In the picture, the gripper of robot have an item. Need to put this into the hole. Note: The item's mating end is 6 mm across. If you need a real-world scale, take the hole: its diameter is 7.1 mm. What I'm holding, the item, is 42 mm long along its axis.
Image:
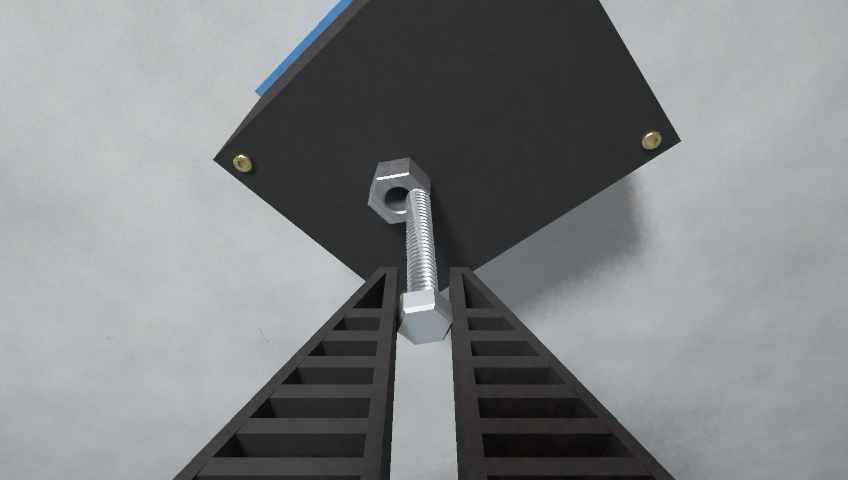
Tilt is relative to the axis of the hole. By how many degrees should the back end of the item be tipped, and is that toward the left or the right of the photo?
2.1°, toward the left.
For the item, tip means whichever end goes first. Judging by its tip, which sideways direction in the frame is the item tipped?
Left
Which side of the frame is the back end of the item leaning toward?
Right
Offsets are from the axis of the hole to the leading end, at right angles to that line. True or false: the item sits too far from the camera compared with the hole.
False
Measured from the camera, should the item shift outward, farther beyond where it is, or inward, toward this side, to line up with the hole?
Outward
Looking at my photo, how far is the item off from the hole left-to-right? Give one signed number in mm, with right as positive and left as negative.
+4.7 mm
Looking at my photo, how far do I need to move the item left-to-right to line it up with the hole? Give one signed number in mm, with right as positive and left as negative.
-4.7 mm
